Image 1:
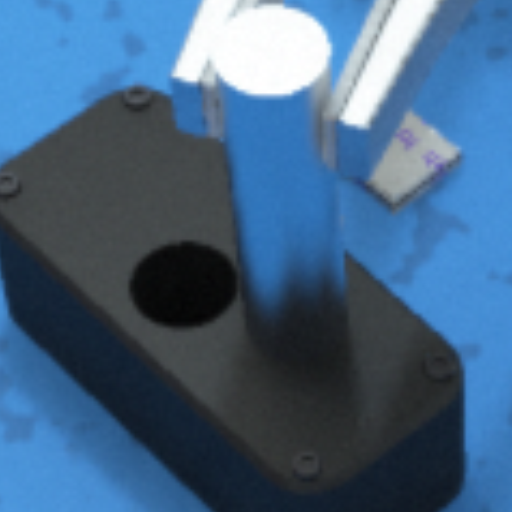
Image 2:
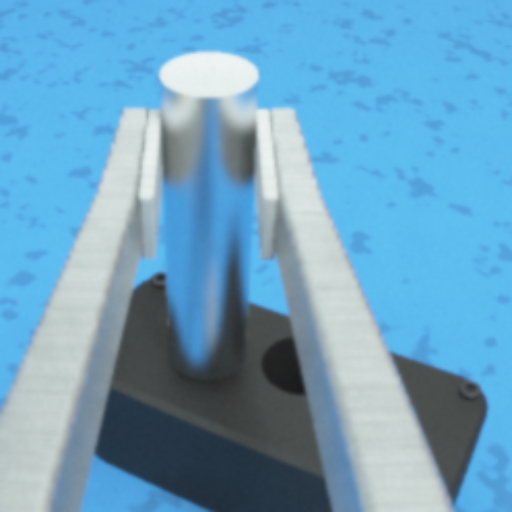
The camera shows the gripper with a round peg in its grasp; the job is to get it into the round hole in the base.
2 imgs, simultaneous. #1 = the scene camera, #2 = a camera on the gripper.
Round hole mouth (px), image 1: [184, 284]
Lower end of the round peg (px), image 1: [296, 319]
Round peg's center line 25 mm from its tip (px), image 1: [287, 226]
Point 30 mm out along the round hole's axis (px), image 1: [168, 172]
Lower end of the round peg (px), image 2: [207, 351]
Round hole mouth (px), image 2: [302, 365]
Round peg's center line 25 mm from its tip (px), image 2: [208, 263]
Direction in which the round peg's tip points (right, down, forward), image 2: [0.00, 0.83, 0.56]
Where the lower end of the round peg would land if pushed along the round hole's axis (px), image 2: [207, 358]
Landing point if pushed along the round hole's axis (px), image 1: [297, 327]

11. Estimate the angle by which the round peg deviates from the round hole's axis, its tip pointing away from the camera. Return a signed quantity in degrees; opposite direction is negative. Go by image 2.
0
